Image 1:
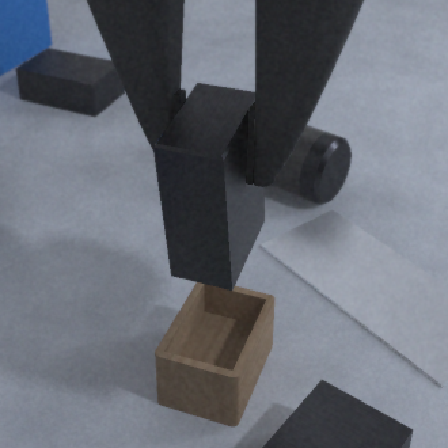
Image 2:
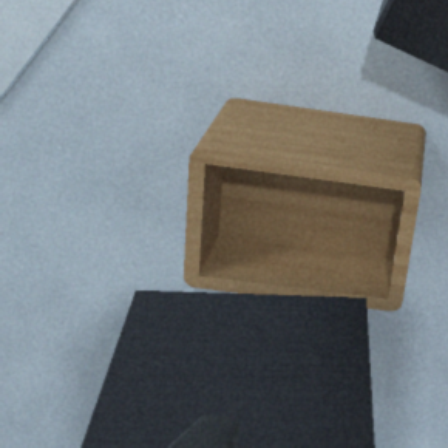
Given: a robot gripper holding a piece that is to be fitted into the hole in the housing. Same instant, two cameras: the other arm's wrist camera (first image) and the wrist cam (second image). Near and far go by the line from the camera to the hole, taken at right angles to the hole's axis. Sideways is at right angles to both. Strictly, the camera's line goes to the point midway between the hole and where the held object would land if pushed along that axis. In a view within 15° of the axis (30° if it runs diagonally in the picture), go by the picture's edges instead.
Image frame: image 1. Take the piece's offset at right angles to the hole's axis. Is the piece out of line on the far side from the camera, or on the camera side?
On the far side from the camera, 1.6 mm.
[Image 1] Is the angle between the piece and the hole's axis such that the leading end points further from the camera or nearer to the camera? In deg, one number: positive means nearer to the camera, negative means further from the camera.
-7
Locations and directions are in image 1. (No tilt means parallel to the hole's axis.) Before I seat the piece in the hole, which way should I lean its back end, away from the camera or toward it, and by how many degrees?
Away from the camera, by 7 degrees.
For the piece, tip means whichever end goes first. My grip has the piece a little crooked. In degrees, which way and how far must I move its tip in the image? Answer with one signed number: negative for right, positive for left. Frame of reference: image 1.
3°
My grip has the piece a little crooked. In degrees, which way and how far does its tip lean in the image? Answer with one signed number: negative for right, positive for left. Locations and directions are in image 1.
-3°
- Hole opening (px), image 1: (217, 324)
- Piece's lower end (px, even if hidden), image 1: (219, 249)
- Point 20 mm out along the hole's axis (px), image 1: (217, 278)
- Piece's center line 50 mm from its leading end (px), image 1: (209, 121)
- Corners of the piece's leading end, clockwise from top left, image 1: (209, 212), (261, 223), (230, 290), (174, 276)
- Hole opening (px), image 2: (300, 234)
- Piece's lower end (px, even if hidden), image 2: (250, 346)
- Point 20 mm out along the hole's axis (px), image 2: (277, 303)
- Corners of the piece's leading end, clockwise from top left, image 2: (143, 291), (360, 298), (346, 394), (140, 393)
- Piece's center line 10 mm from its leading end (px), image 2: (243, 396)
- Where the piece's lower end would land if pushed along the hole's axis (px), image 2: (290, 232)
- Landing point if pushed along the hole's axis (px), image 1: (219, 320)
